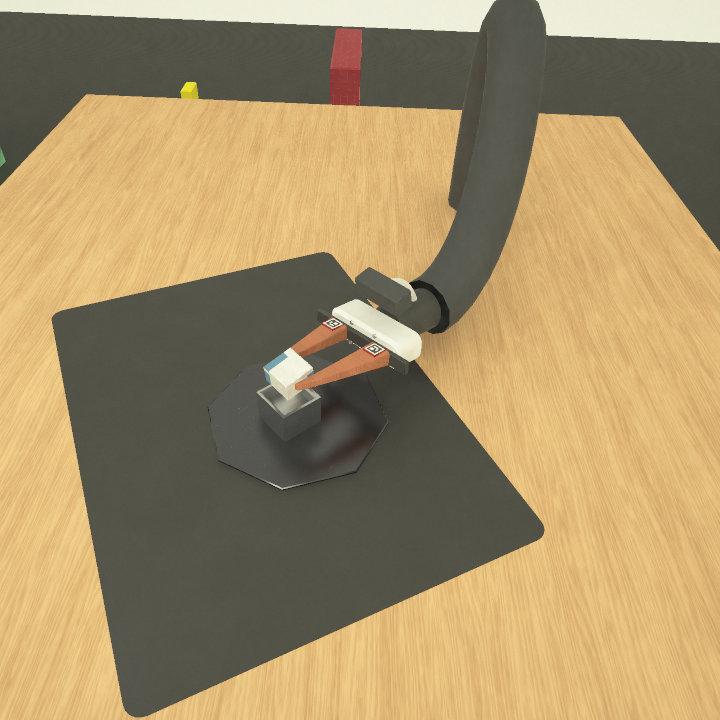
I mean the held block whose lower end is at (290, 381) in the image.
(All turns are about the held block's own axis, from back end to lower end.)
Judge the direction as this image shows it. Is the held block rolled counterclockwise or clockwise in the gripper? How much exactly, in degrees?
clockwise, 1.5 degrees
